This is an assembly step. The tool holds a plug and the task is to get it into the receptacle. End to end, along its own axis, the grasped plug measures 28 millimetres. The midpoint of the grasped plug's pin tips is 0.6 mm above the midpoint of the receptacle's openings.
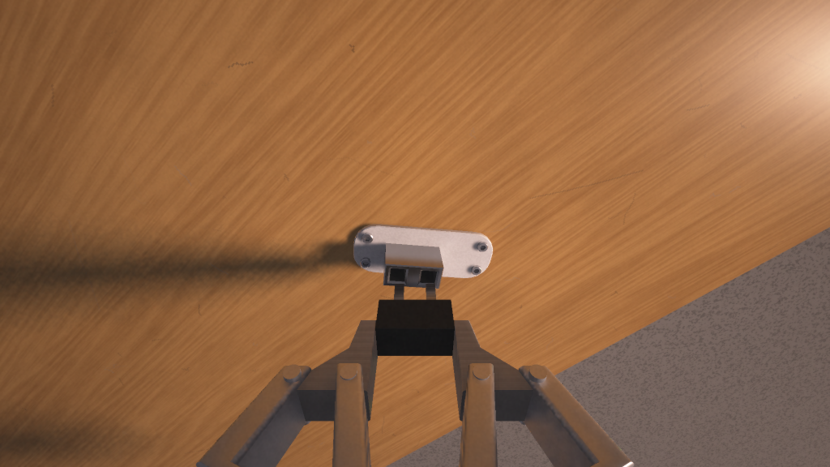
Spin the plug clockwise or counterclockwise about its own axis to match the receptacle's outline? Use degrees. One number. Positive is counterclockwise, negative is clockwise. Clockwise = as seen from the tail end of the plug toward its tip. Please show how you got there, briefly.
Across its tip, its midline runs from (395, 287) to (434, 287)
Matched to the receptacle, that would run from (395, 285) to (434, 289)
So it's rolled about 7° counterclockwise
So: -7
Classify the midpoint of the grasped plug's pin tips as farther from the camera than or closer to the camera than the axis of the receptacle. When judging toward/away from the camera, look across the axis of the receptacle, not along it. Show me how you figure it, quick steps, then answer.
Tip at (414, 287), receptacle at (413, 277)
Gap along the axis ≈ 0.6 mm
Pushed straight in, it lands at (414, 286)
Its miss has a component of 9.1 px farther from the camera
Scale that way ≈ 2.01 px/mm
Offset = 9.1 / 2.01 = 4.5 mm
So: farther
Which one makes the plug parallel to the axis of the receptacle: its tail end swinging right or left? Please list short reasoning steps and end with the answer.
Tip at (414, 287)
20 mm back along its center line: (414, 325)
If it were straight, that would be at (418, 325)
The difference has a component of 3.5 px left
At about 2.92 px/mm, that's 3.5 / 2.92 = 1.2 mm
Its tail end leans asin(1.2 / 20) = 3° that way, so its tip points right
So: right
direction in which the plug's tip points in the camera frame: [0.00, -0.52, 0.86]
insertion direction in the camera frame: [-0.06, -0.52, 0.85]
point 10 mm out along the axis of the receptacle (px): (414, 294)
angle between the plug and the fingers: 0°
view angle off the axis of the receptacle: 38°
